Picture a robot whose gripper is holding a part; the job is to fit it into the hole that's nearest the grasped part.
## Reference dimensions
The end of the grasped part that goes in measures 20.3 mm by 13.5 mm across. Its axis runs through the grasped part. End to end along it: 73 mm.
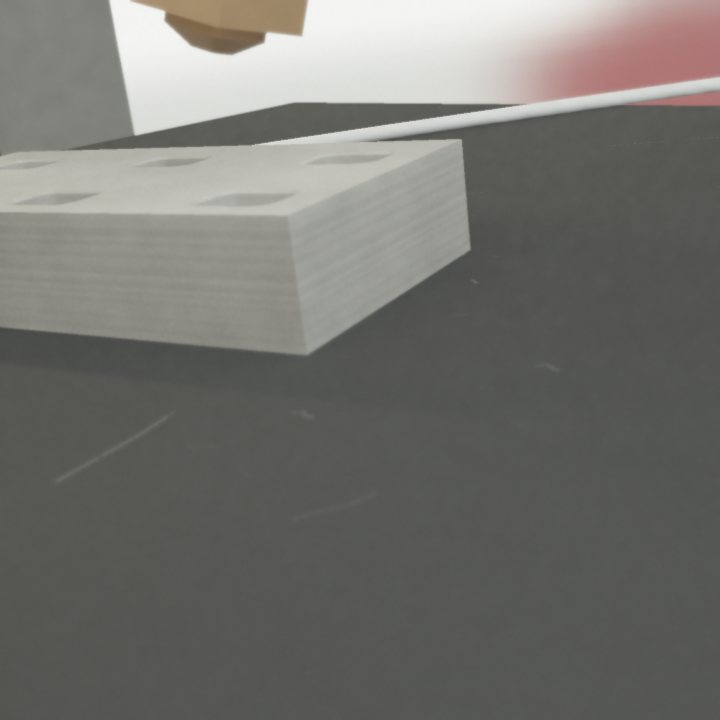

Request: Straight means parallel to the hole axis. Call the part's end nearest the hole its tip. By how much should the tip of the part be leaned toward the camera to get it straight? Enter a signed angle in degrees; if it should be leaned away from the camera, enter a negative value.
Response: 3°

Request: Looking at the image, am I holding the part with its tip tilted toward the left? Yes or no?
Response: Yes

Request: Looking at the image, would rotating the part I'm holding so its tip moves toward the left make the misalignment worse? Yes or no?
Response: Yes

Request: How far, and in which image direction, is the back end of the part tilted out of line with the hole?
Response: 17° to the right

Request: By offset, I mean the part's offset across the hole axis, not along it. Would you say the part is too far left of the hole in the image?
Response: Yes
